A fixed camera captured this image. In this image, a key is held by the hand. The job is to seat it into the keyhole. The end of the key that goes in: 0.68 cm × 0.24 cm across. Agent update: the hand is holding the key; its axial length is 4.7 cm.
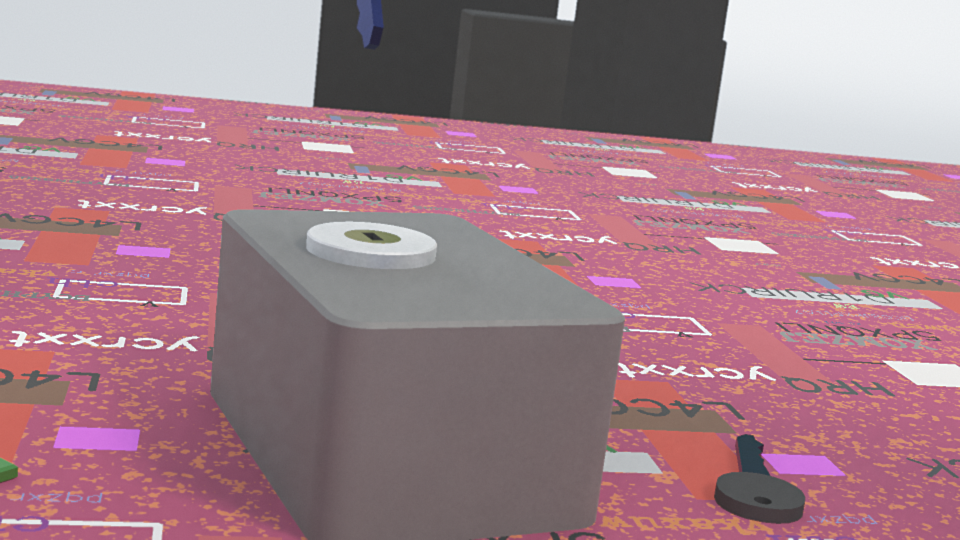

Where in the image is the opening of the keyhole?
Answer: (372, 236)
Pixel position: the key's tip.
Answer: (371, 46)
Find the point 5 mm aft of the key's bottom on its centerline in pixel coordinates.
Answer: (369, 25)
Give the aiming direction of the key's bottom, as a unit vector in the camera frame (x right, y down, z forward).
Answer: [0.11, 0.95, -0.29]
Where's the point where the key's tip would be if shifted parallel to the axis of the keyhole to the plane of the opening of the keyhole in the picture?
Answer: (353, 243)
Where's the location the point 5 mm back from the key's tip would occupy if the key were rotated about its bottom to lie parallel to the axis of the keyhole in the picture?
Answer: (374, 22)
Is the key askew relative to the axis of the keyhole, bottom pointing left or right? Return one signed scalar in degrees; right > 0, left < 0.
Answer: 10
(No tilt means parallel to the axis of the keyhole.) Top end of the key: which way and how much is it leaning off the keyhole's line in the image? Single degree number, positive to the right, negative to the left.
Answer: -10°
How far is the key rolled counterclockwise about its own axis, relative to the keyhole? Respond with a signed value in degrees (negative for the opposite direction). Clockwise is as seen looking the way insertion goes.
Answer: 9
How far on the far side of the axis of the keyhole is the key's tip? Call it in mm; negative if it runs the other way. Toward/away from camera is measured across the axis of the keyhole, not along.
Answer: -9
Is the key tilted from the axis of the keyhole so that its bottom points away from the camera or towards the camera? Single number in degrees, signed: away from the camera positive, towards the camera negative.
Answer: -31
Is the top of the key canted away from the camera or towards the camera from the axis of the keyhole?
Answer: Away
